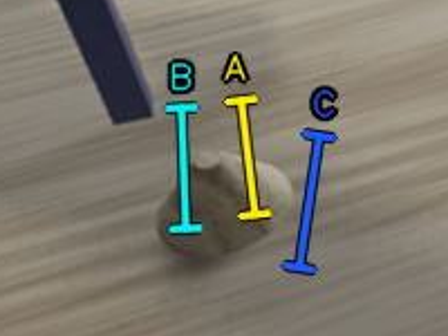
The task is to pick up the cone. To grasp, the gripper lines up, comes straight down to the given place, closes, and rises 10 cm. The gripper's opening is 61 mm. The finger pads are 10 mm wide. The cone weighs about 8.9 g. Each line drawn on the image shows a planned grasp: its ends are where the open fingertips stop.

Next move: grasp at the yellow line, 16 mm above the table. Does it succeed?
No.
